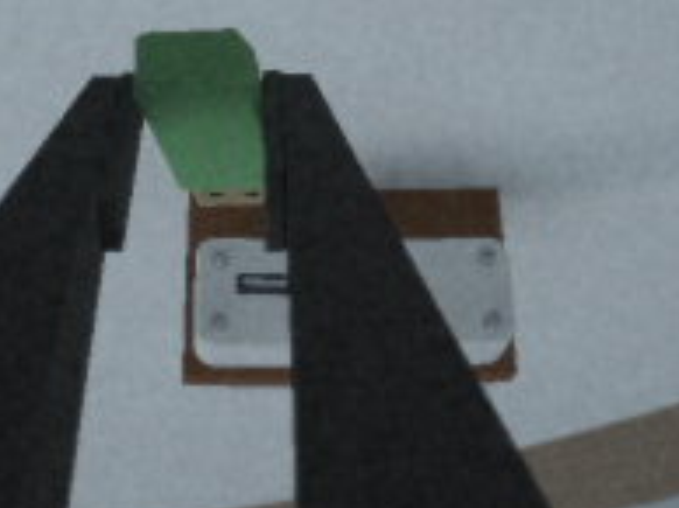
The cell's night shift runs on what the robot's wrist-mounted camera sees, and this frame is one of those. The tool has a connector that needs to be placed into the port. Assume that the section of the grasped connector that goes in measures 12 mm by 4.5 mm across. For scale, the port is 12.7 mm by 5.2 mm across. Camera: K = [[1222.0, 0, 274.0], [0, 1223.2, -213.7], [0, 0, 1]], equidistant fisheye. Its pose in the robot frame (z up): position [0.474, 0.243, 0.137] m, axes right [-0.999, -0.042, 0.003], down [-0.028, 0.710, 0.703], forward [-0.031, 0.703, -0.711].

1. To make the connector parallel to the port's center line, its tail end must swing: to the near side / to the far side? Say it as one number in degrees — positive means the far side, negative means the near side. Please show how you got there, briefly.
Leading end at (238, 191)
50 mm back along its center line: (190, 62)
If it were straight, that would be at (245, 8)
The difference has a component of 53.7 px to the near side
At about 6.94 px/mm, that's 53.7 / 6.94 = 7.7 mm
Its tail end leans asin(7.7 / 50) = 9° that way, so its leading end points to the far side
Answer: 9

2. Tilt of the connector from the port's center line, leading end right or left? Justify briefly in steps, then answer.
Leading end at (238, 191)
50 mm back along its center line: (190, 62)
If it were straight, that would be at (245, 8)
The difference has a component of 50.3 px left
At about 8.37 px/mm, that's 50.3 / 8.37 = 6.0 mm
Its tail end leans asin(6.0 / 50) = 7° that way, so its leading end points right
Answer: Right

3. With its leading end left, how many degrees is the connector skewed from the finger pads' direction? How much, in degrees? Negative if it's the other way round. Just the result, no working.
-5

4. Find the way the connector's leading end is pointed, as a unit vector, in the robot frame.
[-0.13, 0.98, -0.15]

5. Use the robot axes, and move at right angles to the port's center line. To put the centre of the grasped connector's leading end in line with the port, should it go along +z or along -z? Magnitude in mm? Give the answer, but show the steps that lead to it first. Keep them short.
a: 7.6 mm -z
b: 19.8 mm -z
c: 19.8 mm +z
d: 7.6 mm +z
Move right ≈ 6.0 mm, along [-1.00, 0.00, 0.06]
Move to the far side ≈ 20.2 mm, along [-0.06, 0.00, -1.00]
z: 6.0 × 0.06 + 20.2 × -1.0 = -19.8 mm
Answer: b

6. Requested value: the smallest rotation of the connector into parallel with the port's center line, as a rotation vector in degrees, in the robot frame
[9, 0, -7]

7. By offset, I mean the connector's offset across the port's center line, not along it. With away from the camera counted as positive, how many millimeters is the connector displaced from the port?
-20.2 mm
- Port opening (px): (264, 284)
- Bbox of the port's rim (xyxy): [236, 273, 293, 295]
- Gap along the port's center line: 87.6 mm
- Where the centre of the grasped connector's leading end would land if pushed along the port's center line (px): (231, 366)
